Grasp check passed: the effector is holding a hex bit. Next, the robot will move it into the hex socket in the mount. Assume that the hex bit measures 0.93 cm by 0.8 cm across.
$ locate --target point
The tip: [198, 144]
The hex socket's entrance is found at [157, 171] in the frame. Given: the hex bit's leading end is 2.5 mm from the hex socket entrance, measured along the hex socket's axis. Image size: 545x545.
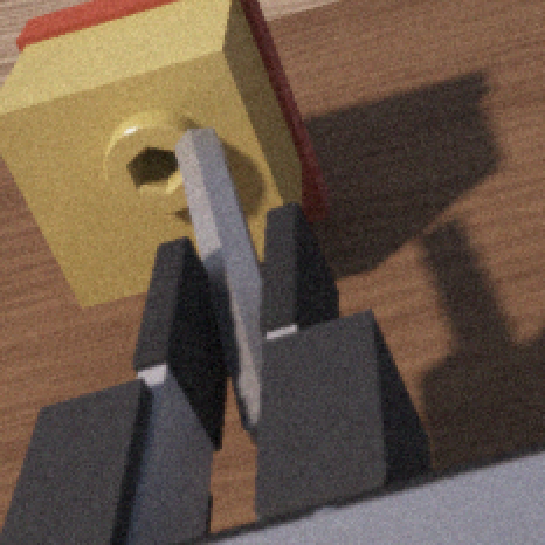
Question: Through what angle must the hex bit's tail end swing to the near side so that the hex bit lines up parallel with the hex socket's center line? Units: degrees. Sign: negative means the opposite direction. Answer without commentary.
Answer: 0.5
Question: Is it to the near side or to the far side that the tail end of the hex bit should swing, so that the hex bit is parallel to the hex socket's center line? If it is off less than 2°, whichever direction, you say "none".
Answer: none
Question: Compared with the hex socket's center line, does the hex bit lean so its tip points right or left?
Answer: Left
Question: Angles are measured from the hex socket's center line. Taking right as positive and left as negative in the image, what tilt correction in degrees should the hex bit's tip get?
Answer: 16.0°
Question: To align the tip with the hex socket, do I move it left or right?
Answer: Left
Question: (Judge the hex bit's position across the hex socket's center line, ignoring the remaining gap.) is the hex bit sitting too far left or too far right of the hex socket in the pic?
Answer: too far right
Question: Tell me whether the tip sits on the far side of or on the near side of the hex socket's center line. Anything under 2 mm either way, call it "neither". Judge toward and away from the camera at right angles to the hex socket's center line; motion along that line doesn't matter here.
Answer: Near side
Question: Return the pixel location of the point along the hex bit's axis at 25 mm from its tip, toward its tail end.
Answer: [223, 235]
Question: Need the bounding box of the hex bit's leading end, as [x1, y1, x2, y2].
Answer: [178, 128, 218, 159]
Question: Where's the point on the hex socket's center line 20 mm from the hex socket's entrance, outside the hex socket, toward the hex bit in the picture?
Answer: [140, 239]
